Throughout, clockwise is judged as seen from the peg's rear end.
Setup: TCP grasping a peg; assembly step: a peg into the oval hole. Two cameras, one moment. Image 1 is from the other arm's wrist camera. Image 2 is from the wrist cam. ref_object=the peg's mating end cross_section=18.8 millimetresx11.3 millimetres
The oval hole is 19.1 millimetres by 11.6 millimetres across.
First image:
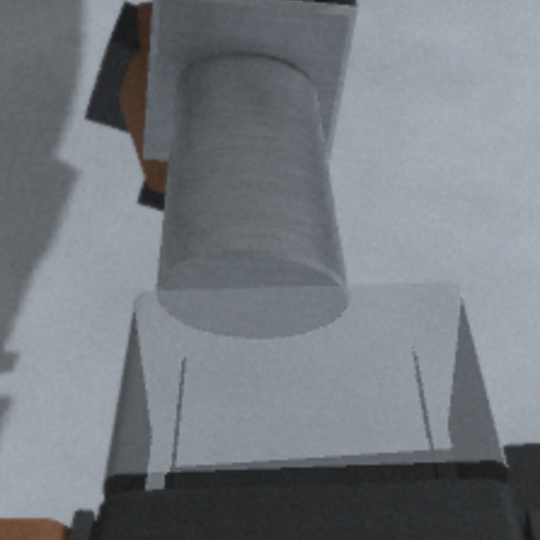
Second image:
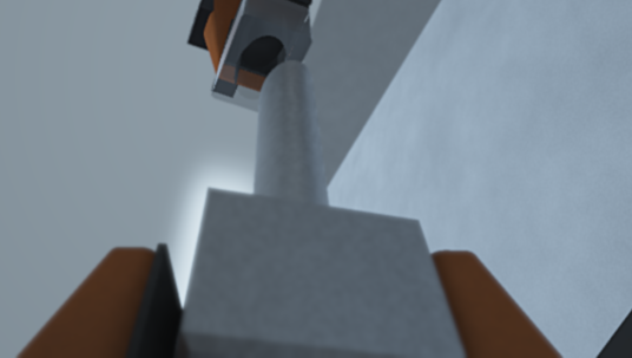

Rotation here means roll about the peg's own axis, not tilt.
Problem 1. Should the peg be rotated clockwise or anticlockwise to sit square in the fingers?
anticlockwise
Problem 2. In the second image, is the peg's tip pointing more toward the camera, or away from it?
away
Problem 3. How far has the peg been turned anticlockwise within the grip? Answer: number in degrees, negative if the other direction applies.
-14
